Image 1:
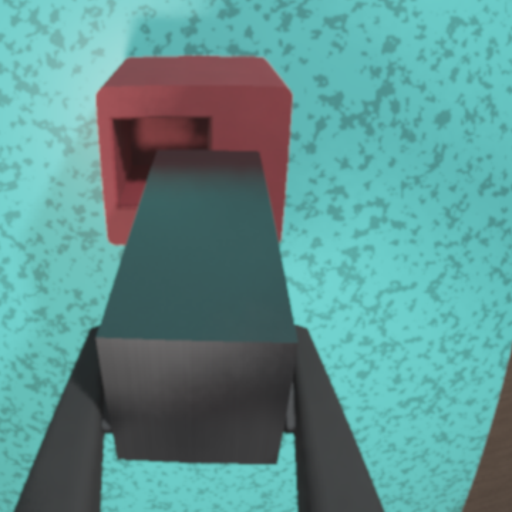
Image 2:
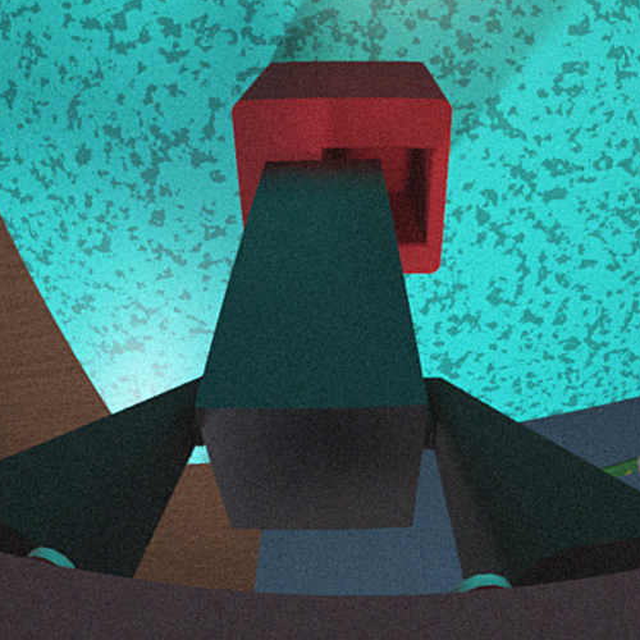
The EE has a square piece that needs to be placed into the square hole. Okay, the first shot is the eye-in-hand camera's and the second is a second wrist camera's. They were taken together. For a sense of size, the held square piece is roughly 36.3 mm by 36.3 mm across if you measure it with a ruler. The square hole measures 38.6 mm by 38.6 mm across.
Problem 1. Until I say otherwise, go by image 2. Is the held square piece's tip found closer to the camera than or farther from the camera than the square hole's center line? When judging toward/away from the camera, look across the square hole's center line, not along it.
closer

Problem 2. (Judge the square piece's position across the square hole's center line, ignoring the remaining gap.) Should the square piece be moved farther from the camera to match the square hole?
Yes

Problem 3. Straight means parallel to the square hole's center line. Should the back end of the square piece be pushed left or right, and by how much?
Left, 2°

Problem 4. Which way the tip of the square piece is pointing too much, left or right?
It points too much to the left.

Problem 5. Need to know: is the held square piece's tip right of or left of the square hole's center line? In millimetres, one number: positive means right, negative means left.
-18.5

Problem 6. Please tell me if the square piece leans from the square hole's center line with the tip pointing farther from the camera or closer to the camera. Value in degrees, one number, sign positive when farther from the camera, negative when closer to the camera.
-1
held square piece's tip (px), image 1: [208, 196]
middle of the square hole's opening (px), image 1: [161, 164]
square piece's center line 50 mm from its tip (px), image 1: [204, 267]
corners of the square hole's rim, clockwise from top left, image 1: [111, 119], [210, 118], [209, 207], [117, 207]
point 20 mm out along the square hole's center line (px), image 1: [158, 183]
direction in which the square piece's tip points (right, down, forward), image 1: [0.04, -0.53, 0.85]
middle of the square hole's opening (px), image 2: [377, 198]
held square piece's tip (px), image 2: [324, 211]
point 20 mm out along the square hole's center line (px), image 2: [379, 222]
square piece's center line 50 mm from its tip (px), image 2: [320, 299]
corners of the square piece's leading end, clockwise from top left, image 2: [265, 161], [380, 158], [378, 257], [273, 259]
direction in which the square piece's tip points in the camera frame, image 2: [-0.04, -0.55, 0.83]
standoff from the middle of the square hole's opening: 21.3 mm
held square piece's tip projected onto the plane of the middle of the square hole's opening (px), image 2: [327, 186]
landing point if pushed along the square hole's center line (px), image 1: [207, 175]

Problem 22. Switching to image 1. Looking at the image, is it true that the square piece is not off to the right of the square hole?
No
